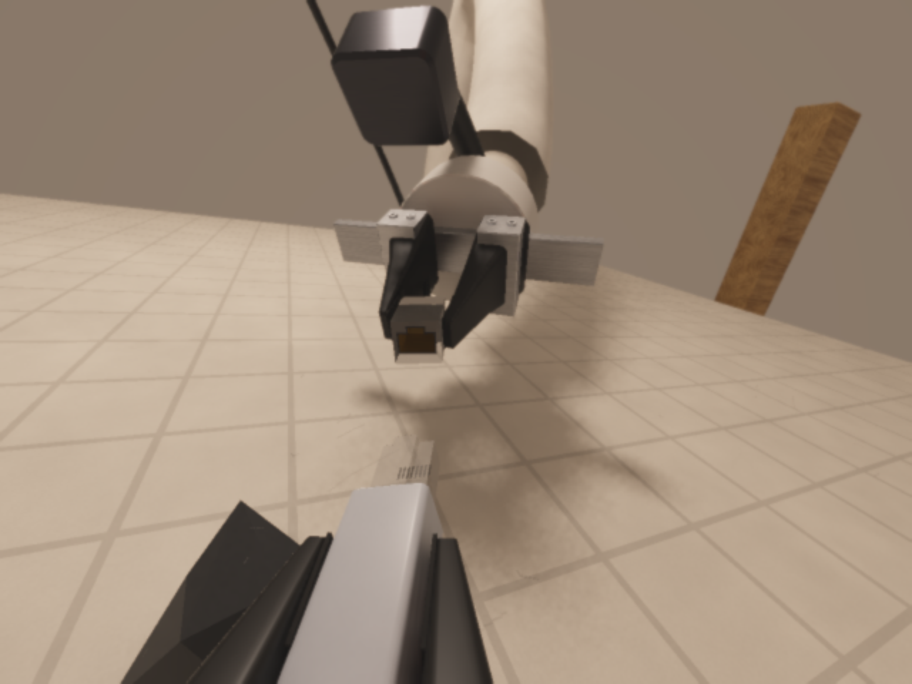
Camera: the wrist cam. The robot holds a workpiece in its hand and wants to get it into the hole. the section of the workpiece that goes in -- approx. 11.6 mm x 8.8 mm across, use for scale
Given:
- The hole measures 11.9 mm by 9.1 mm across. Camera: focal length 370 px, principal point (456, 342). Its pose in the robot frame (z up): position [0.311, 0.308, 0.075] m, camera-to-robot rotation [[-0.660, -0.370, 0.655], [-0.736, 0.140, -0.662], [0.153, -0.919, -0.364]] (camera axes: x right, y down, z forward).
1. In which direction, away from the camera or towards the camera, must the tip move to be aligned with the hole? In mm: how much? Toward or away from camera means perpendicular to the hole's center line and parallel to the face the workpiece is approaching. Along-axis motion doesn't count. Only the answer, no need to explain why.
3.1 mm towards

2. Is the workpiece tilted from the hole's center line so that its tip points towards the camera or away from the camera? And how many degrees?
0.8 deg towards

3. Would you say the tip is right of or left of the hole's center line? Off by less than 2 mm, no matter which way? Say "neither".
Right

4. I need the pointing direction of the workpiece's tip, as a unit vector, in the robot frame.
[0.70, -0.70, 0.10]

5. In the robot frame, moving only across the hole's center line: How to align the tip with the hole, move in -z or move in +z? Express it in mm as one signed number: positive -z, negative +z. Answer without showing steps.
-3.7

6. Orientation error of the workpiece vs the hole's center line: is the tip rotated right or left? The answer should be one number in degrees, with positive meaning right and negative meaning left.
+1.5

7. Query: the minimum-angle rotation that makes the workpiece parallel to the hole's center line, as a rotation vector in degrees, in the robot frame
[0, 1, 2]

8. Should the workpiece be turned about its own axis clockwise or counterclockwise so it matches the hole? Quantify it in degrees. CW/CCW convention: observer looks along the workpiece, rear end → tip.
9.3 deg clockwise

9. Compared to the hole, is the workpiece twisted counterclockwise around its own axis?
Yes

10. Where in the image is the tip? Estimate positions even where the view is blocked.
(412, 453)

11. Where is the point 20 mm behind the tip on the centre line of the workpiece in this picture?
(393, 534)

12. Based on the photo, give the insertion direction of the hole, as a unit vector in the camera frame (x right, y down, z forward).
[0.04, -0.45, 0.89]

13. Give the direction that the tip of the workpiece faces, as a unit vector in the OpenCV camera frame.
[0.07, -0.45, 0.89]

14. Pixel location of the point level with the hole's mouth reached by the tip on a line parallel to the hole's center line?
(432, 355)

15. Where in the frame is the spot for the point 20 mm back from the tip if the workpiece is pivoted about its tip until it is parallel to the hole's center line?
(396, 534)
